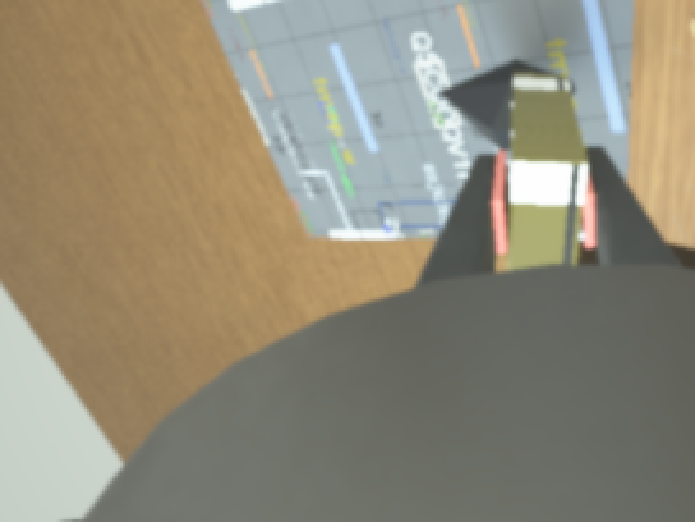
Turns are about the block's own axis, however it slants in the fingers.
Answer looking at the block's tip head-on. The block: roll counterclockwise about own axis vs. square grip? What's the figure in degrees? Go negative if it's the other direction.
7
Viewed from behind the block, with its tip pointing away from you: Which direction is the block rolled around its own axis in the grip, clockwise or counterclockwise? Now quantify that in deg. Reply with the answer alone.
7° clockwise
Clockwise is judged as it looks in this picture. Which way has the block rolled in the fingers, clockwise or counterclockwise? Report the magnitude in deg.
7° clockwise
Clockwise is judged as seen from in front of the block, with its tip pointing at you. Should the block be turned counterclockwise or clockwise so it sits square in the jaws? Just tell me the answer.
clockwise
